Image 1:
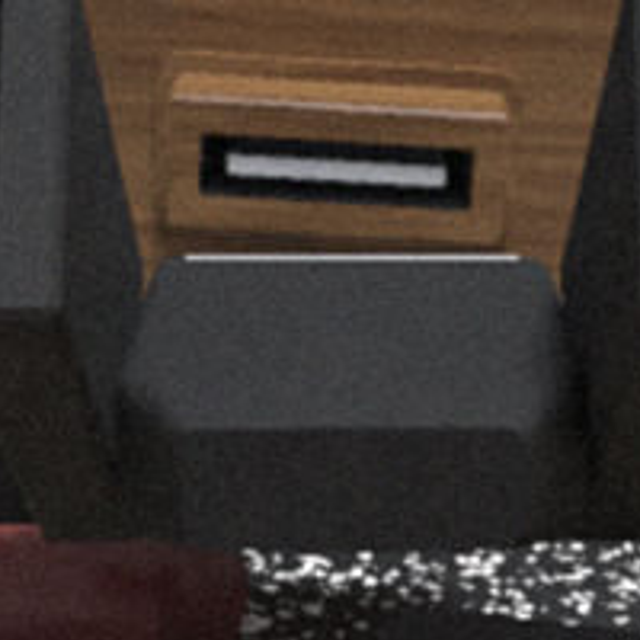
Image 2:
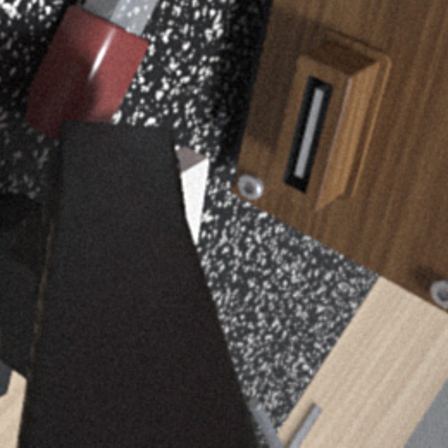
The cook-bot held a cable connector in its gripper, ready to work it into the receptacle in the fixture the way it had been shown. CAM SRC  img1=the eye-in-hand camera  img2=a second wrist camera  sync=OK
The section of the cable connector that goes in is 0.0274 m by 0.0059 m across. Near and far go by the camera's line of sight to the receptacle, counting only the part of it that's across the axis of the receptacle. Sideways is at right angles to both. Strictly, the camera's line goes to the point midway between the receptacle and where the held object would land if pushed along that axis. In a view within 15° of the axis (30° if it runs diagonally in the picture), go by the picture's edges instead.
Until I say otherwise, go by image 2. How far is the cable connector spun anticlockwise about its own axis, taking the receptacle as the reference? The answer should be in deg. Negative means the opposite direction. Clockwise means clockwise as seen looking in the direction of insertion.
3
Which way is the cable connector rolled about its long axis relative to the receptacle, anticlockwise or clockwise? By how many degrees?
Anticlockwise, 3°
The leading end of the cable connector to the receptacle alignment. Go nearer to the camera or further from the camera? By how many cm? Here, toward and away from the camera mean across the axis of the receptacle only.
Nearer, 0.13 cm
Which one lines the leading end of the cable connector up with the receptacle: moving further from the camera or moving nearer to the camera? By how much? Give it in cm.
Nearer, 0.13 cm
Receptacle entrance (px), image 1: [336, 172]
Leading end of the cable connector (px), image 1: [351, 291]
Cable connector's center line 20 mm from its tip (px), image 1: [351, 366]
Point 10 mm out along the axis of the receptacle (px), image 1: [335, 195]
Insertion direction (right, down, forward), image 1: [0.00, -0.49, 0.87]
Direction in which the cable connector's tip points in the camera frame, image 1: [0.00, -0.49, 0.87]
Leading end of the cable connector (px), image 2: [188, 214]
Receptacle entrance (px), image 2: [307, 135]
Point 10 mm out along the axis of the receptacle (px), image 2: [283, 150]
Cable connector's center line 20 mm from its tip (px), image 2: [120, 256]
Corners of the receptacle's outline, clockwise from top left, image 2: [308, 73], [334, 85], [305, 194], [282, 182]
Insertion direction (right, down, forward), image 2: [0.65, -0.25, 0.72]
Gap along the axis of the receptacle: 4.32 cm
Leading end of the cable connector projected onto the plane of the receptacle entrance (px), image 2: [304, 140]
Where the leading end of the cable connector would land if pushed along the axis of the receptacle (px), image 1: [351, 175]
